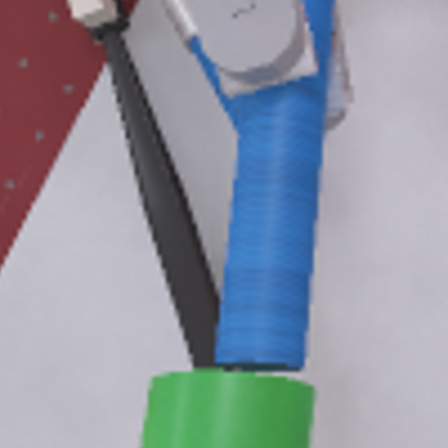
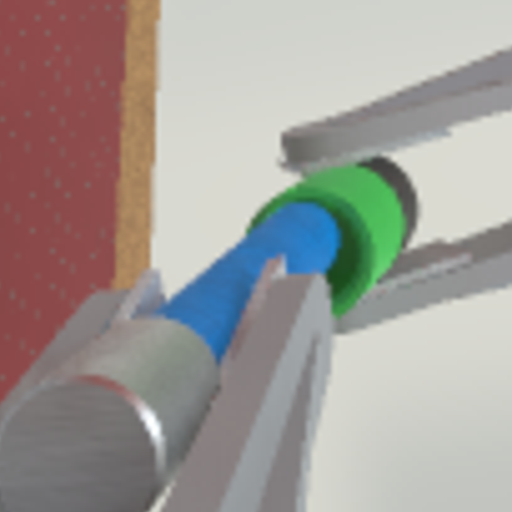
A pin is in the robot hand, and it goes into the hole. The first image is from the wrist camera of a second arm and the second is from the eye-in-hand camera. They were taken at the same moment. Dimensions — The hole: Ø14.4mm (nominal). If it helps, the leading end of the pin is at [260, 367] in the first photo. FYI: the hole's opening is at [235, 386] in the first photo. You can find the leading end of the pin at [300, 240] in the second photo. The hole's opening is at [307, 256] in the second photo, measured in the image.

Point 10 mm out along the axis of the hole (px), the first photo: [244, 310]
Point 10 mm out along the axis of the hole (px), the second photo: [284, 276]
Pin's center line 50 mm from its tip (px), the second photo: [179, 361]
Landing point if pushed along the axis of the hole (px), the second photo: [306, 236]
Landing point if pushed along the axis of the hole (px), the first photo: [257, 386]

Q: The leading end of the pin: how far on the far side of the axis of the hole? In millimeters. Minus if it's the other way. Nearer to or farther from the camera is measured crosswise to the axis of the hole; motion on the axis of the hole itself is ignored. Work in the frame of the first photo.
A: -1.1

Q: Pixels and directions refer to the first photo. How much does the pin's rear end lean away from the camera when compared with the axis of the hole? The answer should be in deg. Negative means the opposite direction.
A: -5

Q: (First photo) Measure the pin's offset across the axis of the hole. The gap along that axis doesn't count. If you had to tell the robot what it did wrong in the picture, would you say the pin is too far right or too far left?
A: I'd say it's too far right.

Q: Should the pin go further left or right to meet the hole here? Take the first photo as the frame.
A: left

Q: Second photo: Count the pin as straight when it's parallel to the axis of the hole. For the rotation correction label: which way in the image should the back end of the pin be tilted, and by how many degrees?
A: Left, 5°

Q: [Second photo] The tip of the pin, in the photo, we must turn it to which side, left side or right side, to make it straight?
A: right
